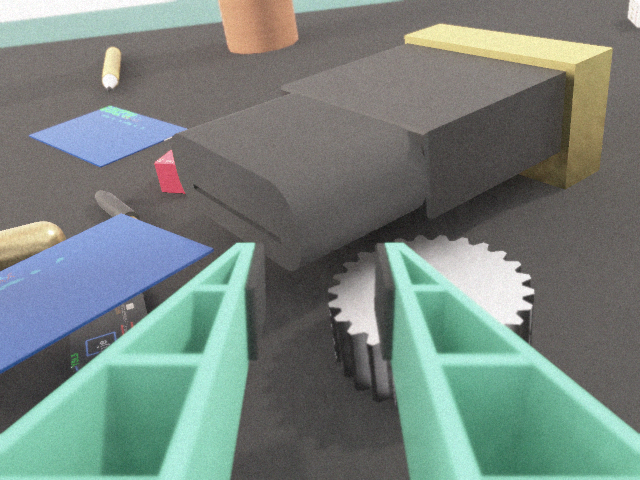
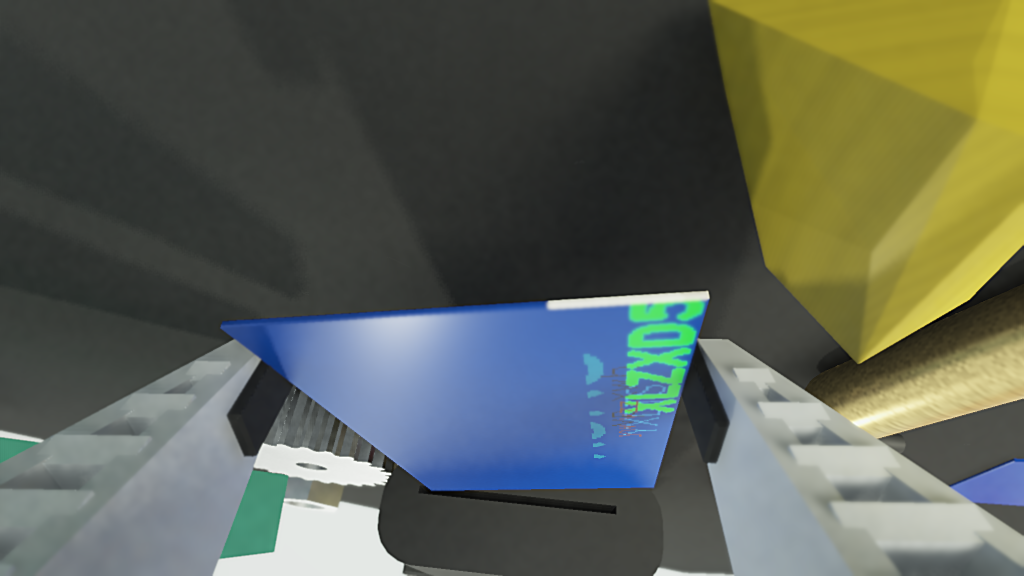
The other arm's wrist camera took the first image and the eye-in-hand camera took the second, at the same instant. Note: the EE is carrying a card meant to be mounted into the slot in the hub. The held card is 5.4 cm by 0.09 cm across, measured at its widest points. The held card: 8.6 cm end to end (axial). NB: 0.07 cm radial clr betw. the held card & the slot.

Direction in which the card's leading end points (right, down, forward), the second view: [0.15, 0.51, 0.85]
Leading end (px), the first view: (163, 230)

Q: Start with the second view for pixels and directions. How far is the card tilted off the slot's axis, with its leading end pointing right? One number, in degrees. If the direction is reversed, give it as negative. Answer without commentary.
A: 8

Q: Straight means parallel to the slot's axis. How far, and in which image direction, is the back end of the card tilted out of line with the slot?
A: 8° to the left
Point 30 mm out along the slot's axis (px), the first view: (146, 248)
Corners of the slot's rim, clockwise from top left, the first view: (193, 183), (280, 237), (281, 244), (194, 189)
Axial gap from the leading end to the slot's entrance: 22 mm
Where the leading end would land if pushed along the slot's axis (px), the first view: (224, 204)
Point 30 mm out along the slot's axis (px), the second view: (516, 475)
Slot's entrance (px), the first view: (233, 211)
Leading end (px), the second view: (539, 487)
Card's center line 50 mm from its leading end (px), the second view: (505, 419)

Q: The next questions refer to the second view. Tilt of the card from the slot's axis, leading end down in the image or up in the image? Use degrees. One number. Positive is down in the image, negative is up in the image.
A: 1

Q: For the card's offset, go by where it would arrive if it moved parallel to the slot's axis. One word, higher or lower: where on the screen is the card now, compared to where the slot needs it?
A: lower

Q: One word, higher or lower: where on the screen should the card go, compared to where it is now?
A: higher

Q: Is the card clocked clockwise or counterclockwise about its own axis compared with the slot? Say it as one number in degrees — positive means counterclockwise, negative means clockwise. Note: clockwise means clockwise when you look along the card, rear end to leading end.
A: 5
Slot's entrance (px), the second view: (516, 499)
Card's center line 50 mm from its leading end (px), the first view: (6, 312)
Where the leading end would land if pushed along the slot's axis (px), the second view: (537, 503)
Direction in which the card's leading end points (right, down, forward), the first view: [0.70, -0.44, 0.56]
